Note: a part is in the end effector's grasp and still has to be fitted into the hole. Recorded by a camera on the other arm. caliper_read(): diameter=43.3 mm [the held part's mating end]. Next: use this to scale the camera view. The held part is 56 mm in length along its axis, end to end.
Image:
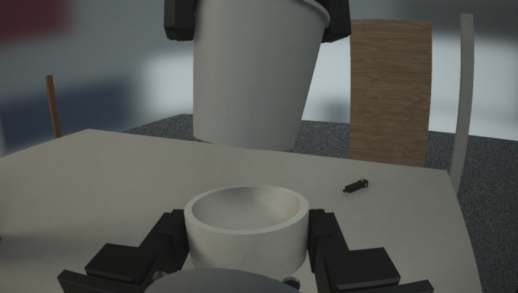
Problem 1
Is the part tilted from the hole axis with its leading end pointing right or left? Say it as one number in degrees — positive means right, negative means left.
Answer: -9

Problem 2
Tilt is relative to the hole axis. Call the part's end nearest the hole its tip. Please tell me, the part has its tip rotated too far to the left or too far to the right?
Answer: Too far to the left.

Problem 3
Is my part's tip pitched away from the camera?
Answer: No.

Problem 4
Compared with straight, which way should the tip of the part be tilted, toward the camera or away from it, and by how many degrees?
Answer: Away from the camera, 2°
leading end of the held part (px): (243, 140)
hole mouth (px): (246, 204)
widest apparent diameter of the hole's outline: 109 px
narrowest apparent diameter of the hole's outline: 43 px
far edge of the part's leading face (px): (243, 134)
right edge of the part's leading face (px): (292, 146)
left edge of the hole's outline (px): (192, 206)
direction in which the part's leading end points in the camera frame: [-0.13, 0.98, 0.15]
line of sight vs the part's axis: 82°
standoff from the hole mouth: 30.3 mm
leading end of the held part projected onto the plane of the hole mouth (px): (246, 205)
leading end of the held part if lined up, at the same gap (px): (243, 139)
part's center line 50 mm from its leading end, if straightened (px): (239, 24)
